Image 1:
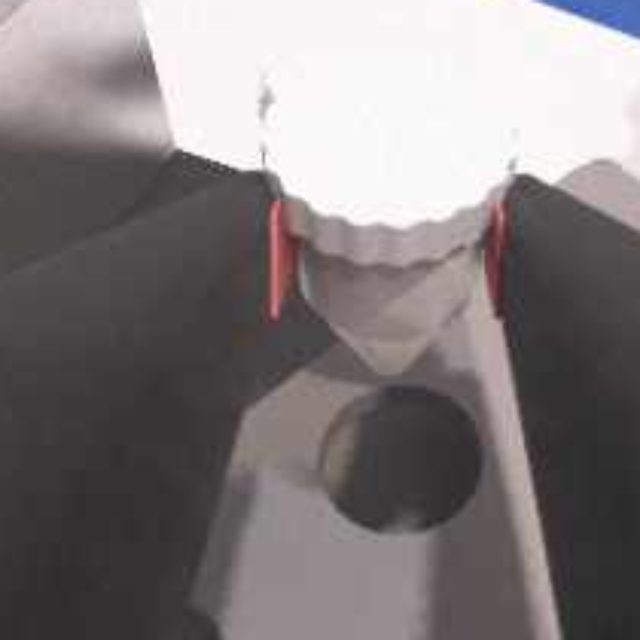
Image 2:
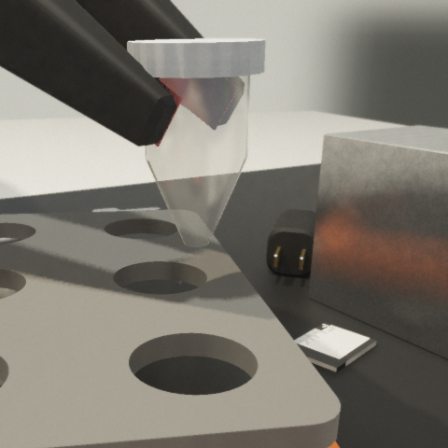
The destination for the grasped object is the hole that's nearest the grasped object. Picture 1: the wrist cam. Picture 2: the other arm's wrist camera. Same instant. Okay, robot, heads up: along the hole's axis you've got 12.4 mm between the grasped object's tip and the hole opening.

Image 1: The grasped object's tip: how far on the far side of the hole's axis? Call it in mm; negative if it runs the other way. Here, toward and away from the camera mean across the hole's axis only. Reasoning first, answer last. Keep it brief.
Image 1: tip at (389, 359), hole at (400, 455)
Image 2: tip at (196, 243), hole at (160, 276)
Let g be the gap along the axis, d the offset away from image 1's camera, and s the offset to the right in image 1
s ≈ -0.7 mm
In image 1 it looks 16.3 mm out along the axis: 0.49 g + 0.87 d = 16.3
In image 2 it looks 9.8 mm out along the axis: 0.94 g - 0.17 d - 0.3 s = 9.8
Solving: g = 12.3 mm, d = 11.8 mm
=> 11.8
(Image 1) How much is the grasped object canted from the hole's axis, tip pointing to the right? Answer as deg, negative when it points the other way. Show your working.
Tip at (389, 359)
50 mm back along its center line: (390, 156)
If it were straight, that would be at (373, 156)
The difference has a component of 16.3 px to the right
At about 7.12 px/mm, that's 16.3 / 7.12 = 2.3 mm
Its top leans asin(2.3 / 50) = 3° that way, so its tip points to the left
=> -3
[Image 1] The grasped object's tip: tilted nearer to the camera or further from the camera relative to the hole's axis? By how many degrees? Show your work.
Tip at (389, 359)
50 mm back along its center line: (390, 156)
If it were straight, that would be at (373, 156)
The difference has a component of 1.2 px nearer to the camera
At about 5.01 px/mm, that's 1.2 / 5.01 = 0.2 mm
Its top leans asin(0.2 / 50) = 0° that way
=> 0°
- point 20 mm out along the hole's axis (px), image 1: (396, 393)
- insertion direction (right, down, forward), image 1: [0.02, 0.71, 0.70]
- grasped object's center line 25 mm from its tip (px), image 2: (196, 157)
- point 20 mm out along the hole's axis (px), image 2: (160, 213)
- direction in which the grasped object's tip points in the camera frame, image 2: [0.01, 0.92, 0.39]
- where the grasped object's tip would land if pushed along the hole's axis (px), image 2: (195, 282)
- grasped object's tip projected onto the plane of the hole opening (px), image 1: (392, 398)
